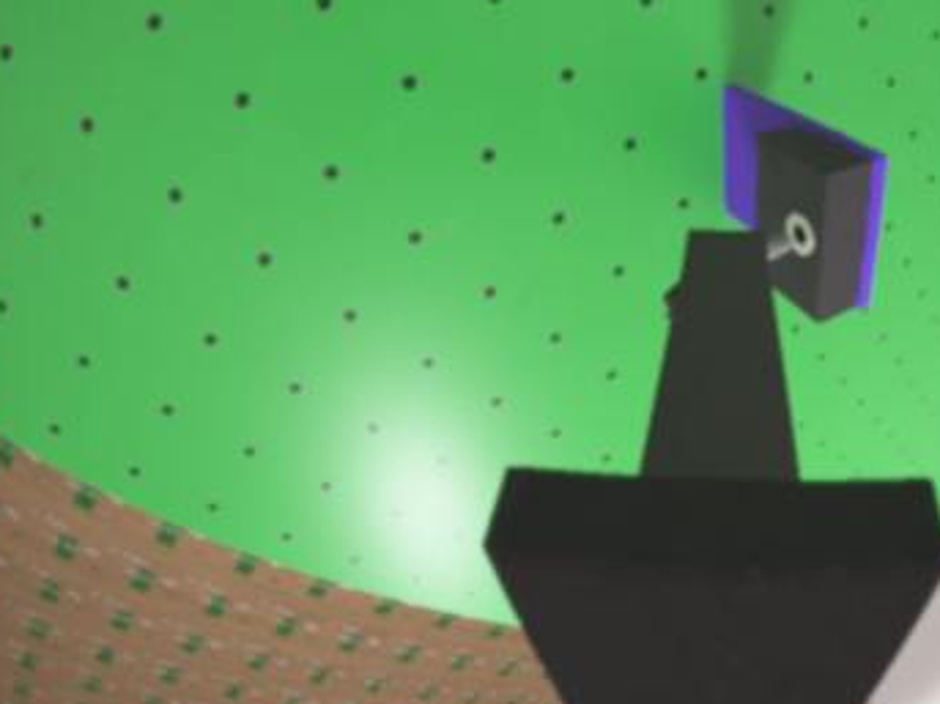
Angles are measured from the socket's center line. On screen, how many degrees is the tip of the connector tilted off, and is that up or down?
7°, up

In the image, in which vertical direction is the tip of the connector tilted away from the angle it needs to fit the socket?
Up

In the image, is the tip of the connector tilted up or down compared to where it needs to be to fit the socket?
up

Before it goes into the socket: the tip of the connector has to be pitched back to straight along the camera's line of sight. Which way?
Toward the lens
